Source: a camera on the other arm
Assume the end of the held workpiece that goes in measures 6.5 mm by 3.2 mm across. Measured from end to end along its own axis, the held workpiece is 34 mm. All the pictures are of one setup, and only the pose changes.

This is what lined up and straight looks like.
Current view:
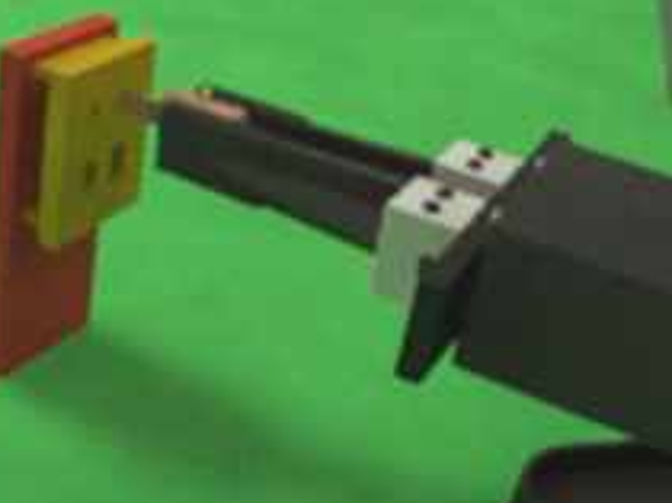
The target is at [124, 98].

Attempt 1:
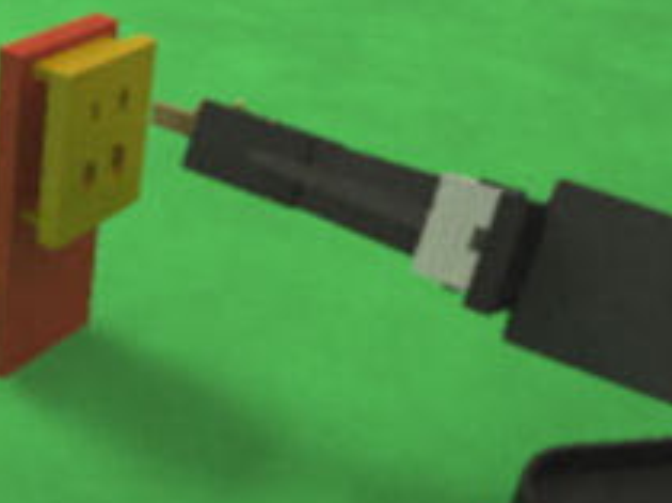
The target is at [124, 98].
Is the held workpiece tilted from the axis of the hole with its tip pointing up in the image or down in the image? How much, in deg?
0°

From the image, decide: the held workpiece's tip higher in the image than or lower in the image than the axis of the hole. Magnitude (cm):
0.0 cm

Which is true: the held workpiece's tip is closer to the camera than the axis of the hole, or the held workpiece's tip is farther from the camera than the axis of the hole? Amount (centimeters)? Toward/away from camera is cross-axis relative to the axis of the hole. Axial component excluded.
0.0 cm
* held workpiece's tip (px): [155, 110]
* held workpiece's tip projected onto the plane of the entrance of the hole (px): [124, 99]

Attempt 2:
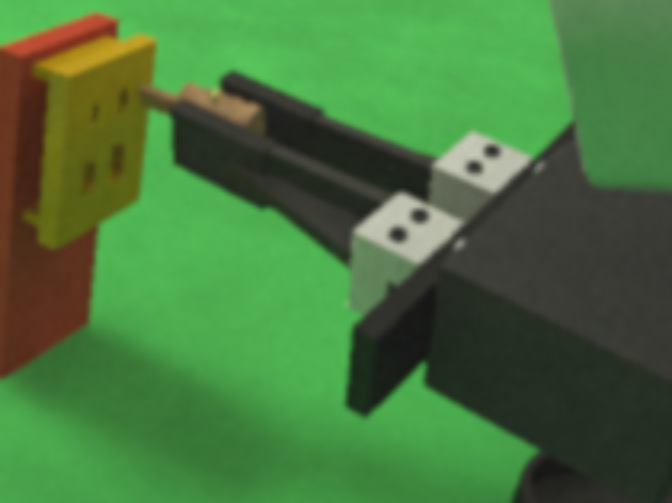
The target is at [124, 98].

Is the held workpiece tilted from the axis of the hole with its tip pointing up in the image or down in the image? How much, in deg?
0°

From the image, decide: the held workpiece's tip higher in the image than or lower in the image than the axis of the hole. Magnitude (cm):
higher, 0.3 cm

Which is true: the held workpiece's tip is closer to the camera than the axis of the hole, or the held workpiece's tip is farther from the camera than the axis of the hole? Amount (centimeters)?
farther, 0.7 cm
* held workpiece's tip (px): [143, 93]
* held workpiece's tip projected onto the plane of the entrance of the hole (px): [140, 92]

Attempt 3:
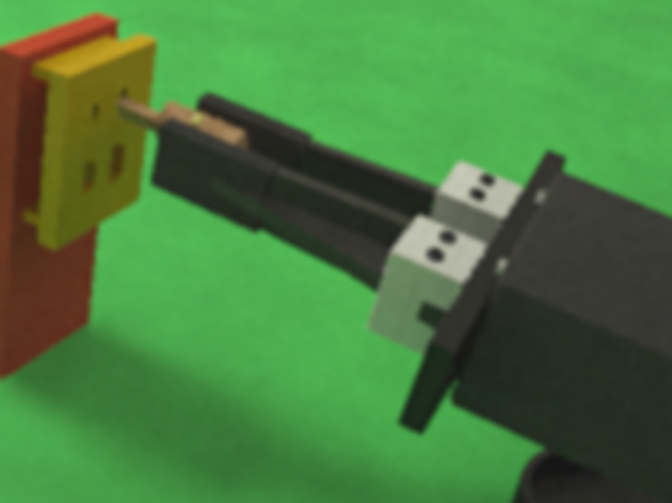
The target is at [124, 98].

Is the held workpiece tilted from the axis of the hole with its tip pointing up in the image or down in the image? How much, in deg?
up, 3°

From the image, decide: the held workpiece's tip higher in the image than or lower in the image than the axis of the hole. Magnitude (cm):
lower, 0.2 cm

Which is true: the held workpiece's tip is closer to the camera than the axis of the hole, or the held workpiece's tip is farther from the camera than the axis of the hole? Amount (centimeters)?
closer, 0.4 cm
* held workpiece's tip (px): [121, 106]
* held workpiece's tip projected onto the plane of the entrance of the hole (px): [114, 103]

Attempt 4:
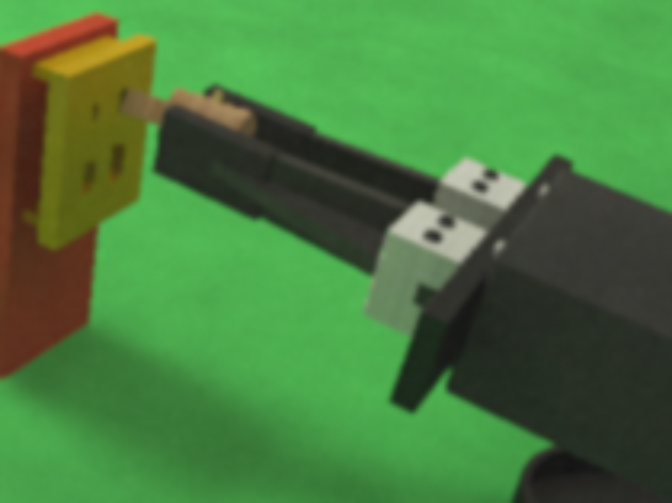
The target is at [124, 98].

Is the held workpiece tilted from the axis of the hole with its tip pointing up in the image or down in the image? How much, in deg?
0°

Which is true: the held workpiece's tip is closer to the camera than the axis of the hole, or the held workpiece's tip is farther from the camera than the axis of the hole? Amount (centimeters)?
closer, 0.1 cm
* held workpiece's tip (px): [127, 100]
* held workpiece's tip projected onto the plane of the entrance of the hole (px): [121, 98]

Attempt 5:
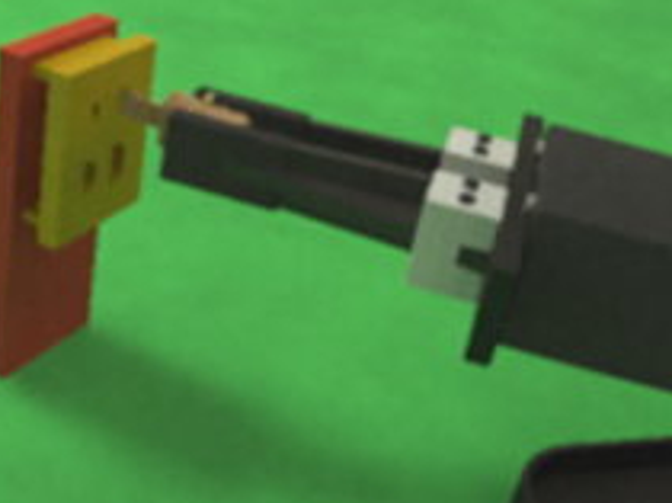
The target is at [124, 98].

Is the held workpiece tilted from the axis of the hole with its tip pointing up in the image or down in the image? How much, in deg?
up, 2°

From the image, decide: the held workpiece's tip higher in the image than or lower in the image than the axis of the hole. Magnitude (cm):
0.0 cm

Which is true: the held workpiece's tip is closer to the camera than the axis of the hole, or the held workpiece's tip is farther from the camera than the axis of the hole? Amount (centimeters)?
closer, 0.1 cm
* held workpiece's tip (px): [124, 100]
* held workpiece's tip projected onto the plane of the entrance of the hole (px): [121, 99]

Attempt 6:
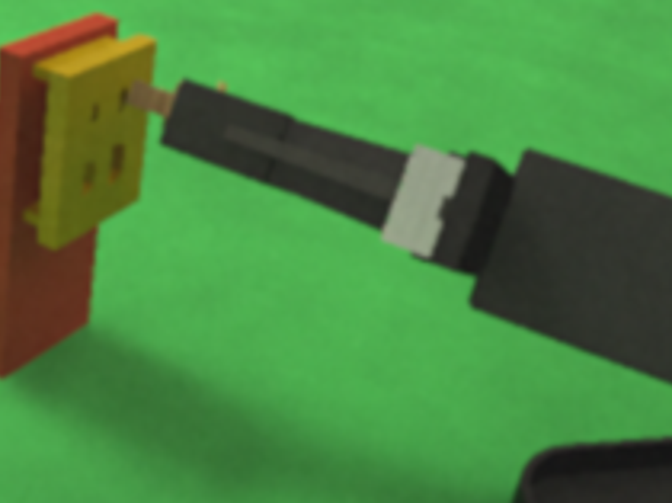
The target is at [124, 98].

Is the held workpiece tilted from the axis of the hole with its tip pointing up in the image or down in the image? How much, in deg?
0°

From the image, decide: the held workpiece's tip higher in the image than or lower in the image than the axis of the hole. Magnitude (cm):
higher, 0.2 cm

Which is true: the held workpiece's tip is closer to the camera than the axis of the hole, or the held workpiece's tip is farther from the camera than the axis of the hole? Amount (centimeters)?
farther, 0.2 cm
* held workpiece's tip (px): [132, 92]
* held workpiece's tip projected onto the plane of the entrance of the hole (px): [131, 92]

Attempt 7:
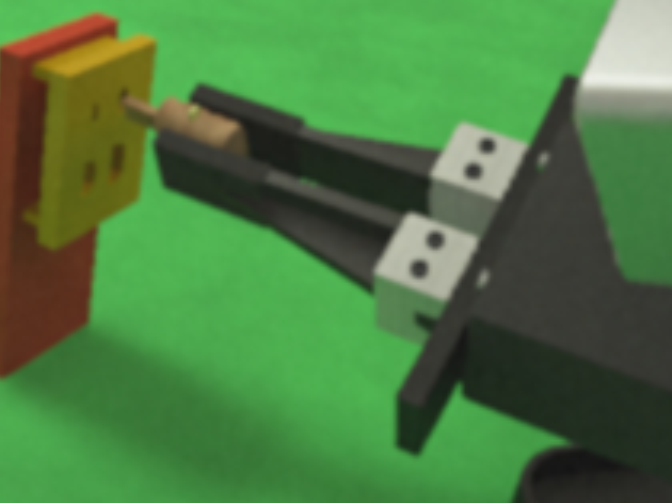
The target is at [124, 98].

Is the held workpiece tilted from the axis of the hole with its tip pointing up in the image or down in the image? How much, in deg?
up, 2°

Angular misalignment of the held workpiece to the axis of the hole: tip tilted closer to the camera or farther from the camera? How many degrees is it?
farther, 5°

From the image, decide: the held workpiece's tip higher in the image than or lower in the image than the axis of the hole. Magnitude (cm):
lower, 0.1 cm

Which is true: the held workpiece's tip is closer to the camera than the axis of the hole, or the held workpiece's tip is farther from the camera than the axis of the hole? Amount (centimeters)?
closer, 0.2 cm
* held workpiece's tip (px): [127, 106]
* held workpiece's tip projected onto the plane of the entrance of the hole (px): [118, 103]
